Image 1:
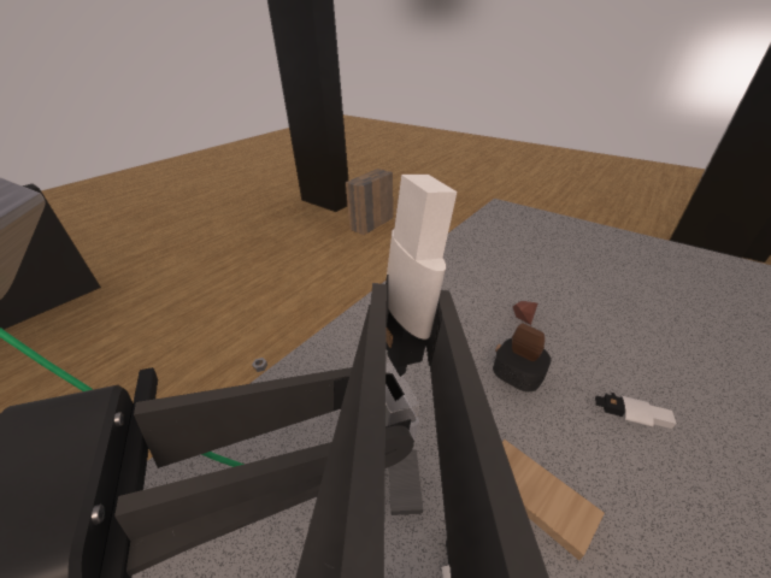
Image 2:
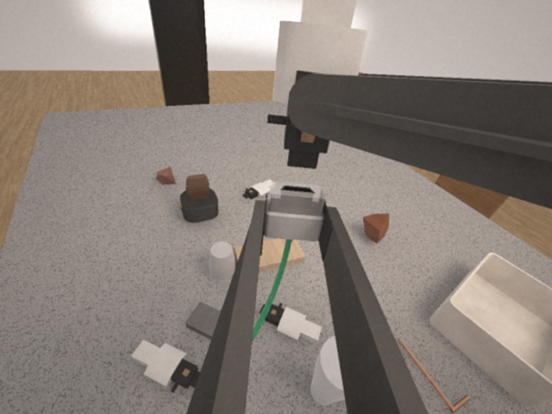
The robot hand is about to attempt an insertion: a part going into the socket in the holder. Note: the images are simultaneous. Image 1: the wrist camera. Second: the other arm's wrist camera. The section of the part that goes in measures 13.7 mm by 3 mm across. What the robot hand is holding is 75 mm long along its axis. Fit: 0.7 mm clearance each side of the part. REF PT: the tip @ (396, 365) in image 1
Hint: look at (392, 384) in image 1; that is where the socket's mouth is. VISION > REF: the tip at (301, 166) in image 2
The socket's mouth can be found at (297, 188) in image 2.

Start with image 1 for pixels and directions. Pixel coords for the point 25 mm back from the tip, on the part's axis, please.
(405, 316)
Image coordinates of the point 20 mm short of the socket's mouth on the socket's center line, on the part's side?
(399, 349)
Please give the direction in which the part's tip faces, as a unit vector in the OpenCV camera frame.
[-0.11, 0.84, 0.53]
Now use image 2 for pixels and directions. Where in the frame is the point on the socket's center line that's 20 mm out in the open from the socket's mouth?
(303, 149)
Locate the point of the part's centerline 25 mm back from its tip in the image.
(310, 110)
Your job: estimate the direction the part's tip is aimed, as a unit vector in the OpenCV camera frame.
[-0.10, 0.85, 0.52]
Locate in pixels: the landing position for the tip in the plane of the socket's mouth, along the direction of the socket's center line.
(297, 188)
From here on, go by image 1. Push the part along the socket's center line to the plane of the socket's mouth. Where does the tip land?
(393, 385)
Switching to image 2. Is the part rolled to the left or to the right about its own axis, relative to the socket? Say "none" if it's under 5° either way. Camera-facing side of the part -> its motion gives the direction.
none
